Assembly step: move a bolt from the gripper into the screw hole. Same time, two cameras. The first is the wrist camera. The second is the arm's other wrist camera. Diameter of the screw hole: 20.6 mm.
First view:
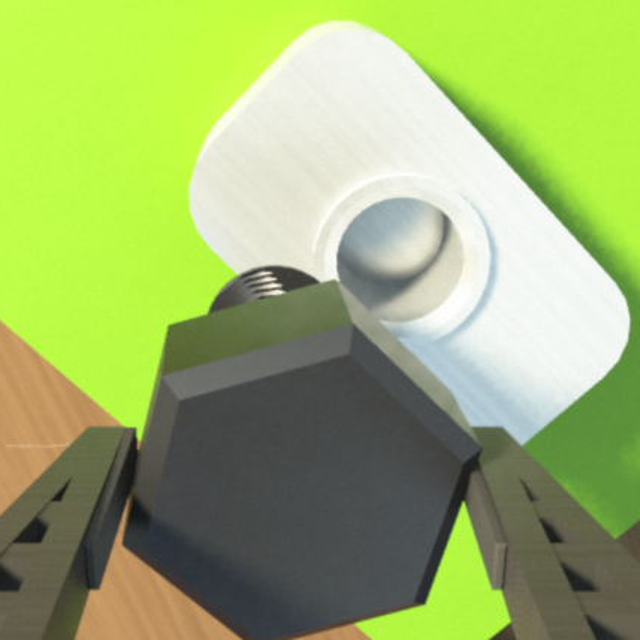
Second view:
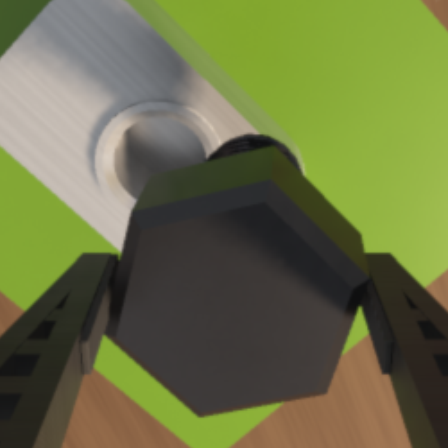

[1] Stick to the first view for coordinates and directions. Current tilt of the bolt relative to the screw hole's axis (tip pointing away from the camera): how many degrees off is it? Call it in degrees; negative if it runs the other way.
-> -1
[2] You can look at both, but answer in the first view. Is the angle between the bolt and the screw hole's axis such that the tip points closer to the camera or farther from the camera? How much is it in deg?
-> Closer, 1 degree
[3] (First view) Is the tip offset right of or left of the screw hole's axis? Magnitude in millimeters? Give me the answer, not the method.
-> Left, 20 mm
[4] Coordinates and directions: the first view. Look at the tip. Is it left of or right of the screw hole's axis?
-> Left
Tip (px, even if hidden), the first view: [273, 330]
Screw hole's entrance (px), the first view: [401, 264]
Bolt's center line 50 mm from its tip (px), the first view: [299, 487]
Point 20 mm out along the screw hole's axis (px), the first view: [416, 299]
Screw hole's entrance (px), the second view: [159, 165]
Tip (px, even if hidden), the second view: [252, 183]
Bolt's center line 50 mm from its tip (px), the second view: [233, 300]
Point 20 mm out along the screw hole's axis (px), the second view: [148, 195]
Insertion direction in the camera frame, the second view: [0.01, -0.39, 0.92]
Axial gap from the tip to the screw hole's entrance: 23 mm
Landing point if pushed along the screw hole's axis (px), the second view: [252, 150]
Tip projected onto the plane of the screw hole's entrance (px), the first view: [274, 286]
